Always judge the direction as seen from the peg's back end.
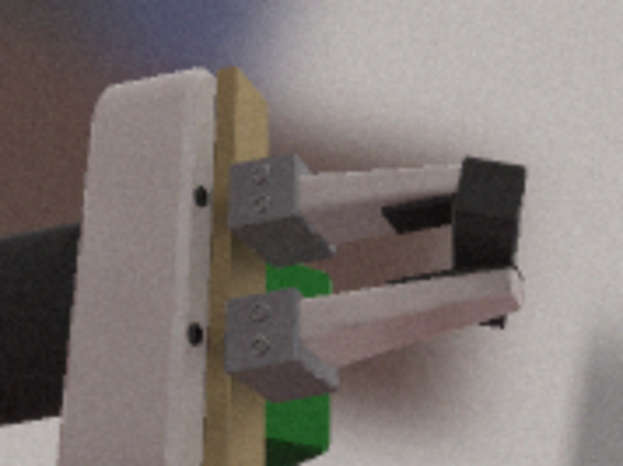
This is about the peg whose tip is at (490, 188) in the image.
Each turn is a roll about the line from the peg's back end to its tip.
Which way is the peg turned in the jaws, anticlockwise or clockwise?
Anticlockwise
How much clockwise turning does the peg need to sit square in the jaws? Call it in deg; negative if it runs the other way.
16
